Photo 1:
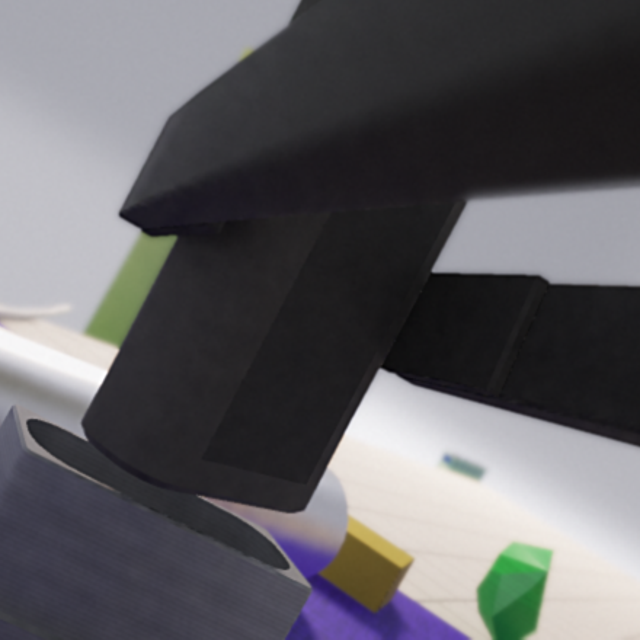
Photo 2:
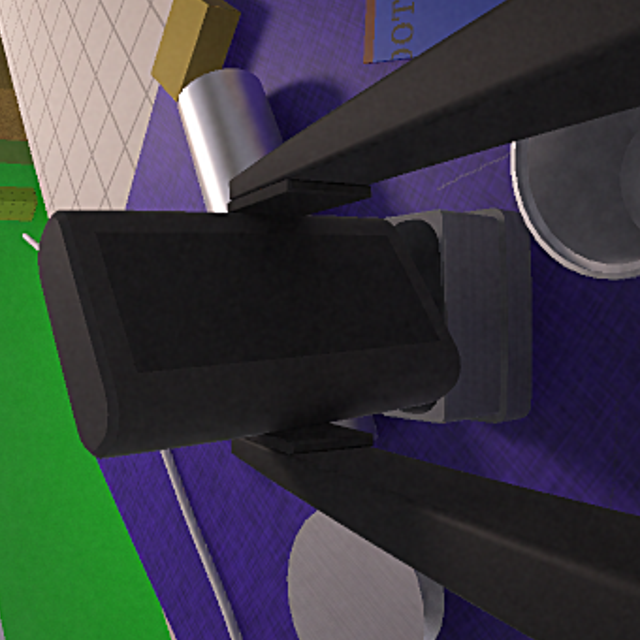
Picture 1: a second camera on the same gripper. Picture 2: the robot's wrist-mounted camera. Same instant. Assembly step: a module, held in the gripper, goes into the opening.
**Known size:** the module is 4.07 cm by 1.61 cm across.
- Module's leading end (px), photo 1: [196, 474]
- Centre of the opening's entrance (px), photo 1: [159, 493]
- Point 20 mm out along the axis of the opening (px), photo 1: [232, 366]
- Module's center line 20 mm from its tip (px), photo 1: [266, 341]
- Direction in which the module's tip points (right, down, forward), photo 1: [-0.46, 0.89, 0.03]
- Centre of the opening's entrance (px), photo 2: [412, 316]
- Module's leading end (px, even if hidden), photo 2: [406, 307]
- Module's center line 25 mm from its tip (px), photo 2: [313, 313]
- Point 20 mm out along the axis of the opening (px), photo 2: [343, 317]
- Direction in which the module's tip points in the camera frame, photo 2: [0.90, -0.04, 0.44]
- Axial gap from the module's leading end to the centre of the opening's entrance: 5.3 mm
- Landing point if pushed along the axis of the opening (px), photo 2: [423, 307]
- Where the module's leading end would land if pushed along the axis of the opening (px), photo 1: [177, 508]
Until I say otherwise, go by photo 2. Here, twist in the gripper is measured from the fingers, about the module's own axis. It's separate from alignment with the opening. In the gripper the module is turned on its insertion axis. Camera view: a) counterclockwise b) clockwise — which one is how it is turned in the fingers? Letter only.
a
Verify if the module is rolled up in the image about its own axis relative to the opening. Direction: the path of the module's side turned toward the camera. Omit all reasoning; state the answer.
Yes
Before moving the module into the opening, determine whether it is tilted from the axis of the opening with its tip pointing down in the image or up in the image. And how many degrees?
2.5 deg up
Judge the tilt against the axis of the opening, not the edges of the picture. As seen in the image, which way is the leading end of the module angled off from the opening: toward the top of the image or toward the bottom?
top
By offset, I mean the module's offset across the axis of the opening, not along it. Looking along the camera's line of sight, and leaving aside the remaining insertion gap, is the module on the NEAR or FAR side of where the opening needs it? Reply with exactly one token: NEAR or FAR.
NEAR
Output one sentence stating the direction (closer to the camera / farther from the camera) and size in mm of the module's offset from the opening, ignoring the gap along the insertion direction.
The module is 3.3 mm closer to the camera.
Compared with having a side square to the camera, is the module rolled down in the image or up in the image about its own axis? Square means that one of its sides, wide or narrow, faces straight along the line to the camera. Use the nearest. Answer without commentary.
Up
